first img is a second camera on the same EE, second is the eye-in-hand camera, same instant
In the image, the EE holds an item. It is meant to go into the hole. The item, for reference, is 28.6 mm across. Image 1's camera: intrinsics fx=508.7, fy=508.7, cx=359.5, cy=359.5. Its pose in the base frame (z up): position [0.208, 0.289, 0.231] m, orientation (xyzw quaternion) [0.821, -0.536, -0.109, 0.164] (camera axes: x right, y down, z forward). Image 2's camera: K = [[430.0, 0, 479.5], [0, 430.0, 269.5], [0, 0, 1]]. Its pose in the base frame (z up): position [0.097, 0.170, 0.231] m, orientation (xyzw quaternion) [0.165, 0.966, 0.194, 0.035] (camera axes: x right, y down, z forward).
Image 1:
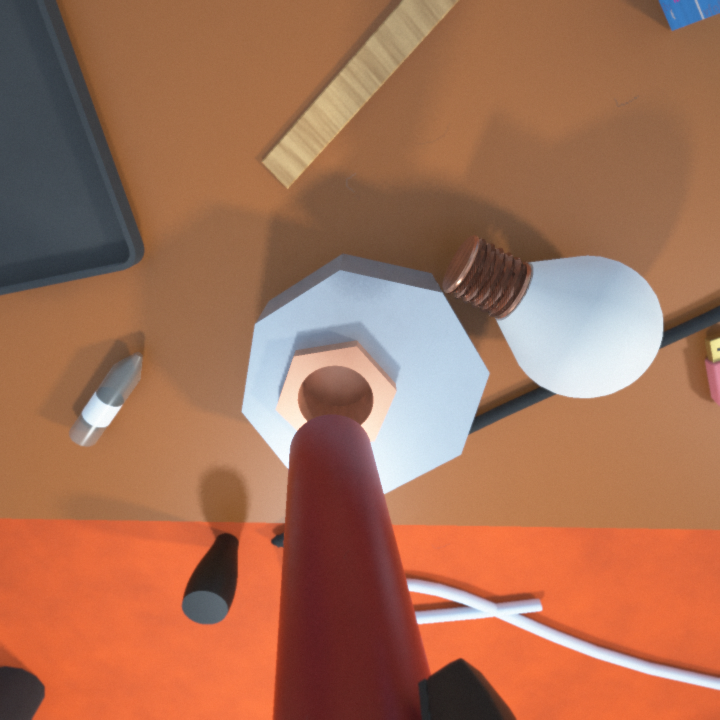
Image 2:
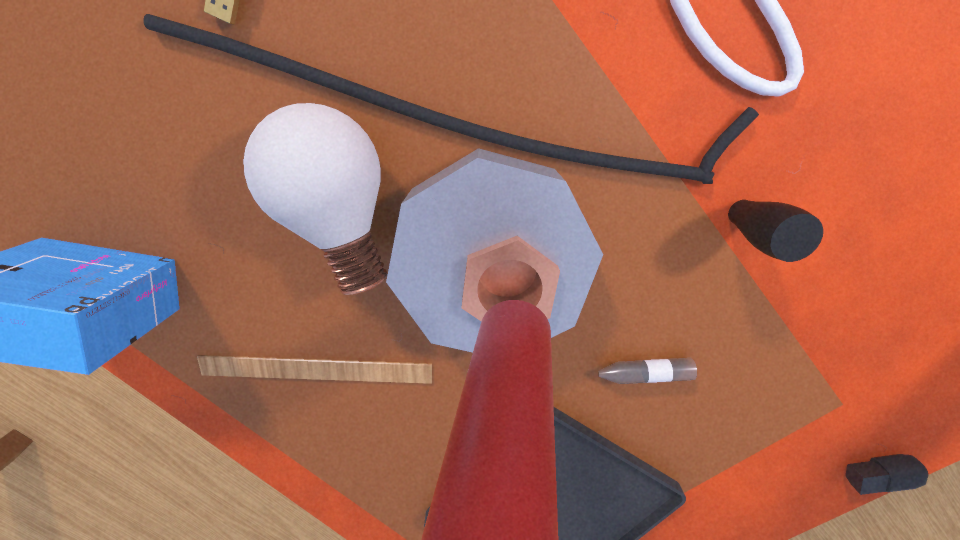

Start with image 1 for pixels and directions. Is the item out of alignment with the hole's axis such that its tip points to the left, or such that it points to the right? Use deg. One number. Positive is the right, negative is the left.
-5
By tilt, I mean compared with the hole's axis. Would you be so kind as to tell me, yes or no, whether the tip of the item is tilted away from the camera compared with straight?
Yes
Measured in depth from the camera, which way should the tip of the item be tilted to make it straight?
Toward the camera
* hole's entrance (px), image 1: (335, 400)
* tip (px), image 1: (330, 452)
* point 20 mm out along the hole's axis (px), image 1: (333, 424)
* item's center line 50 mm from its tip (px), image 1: (339, 546)
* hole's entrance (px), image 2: (509, 290)
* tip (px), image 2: (515, 331)
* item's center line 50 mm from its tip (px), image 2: (505, 414)
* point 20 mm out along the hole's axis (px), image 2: (512, 309)
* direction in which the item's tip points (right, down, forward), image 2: [0.13, -0.36, 0.92]
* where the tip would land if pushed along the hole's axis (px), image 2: (509, 290)
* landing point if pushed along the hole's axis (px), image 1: (336, 400)
